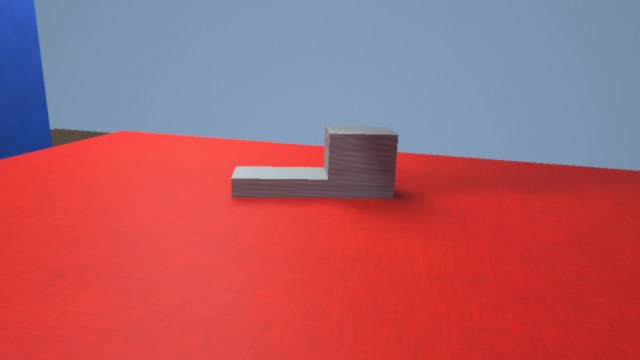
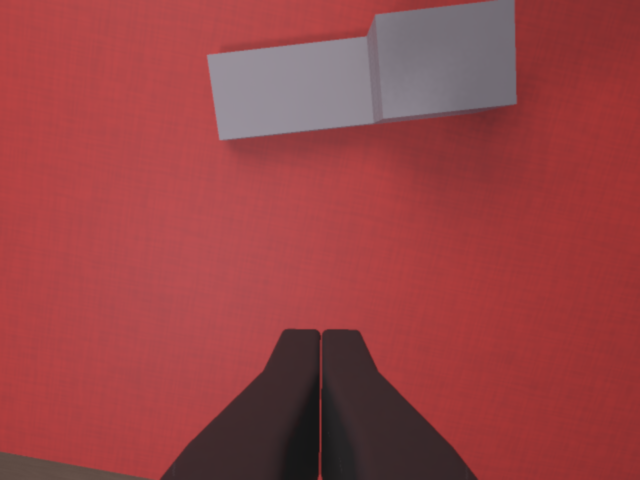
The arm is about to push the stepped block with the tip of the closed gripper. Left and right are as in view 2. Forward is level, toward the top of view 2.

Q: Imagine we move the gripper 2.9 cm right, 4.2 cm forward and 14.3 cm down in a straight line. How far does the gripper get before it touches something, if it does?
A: All the way
